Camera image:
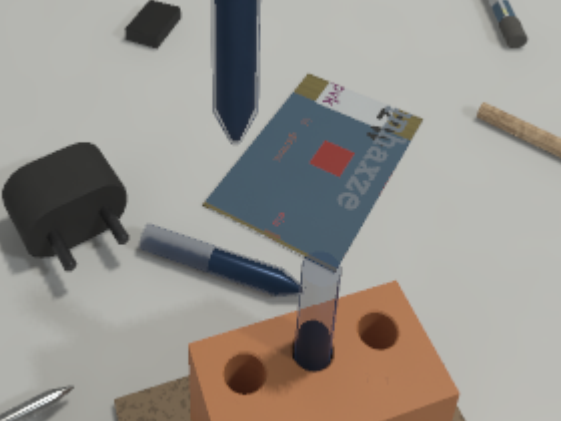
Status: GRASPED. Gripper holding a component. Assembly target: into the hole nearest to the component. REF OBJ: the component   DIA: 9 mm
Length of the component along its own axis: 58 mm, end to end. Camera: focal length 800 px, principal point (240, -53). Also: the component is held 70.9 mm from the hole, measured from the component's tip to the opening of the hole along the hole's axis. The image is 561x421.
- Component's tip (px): (235, 141)
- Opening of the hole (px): (244, 372)
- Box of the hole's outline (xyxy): [223, 352, 265, 393]
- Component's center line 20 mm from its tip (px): (235, 57)
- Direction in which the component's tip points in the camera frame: [-0.01, 0.90, 0.45]
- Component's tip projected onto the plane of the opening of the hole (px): (232, 347)

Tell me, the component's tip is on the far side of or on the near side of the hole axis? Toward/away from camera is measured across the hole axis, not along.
Far side

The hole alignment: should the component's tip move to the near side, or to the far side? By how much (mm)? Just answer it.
6.2 mm to the near side

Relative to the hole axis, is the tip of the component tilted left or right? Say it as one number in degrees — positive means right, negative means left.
1

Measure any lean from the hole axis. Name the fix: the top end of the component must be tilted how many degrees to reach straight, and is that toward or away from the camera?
6 degrees toward the camera

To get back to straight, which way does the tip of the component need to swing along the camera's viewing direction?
Away from the camera
